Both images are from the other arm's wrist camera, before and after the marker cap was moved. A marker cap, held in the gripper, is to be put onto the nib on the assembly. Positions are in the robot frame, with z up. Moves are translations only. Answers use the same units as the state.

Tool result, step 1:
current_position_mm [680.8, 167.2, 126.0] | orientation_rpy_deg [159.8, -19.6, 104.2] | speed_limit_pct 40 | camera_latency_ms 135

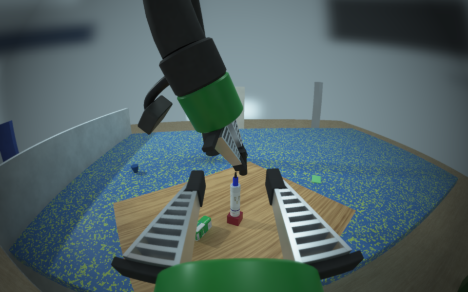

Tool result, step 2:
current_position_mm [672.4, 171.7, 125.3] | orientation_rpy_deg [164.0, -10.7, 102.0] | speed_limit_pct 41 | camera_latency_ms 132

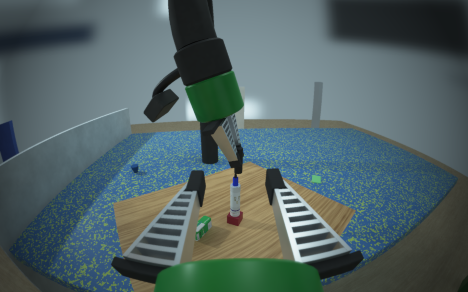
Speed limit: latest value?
41%
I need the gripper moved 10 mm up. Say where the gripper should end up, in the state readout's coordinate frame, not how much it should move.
[672.4, 171.7, 135.3]
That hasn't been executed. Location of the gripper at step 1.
[680.8, 167.2, 126.0]
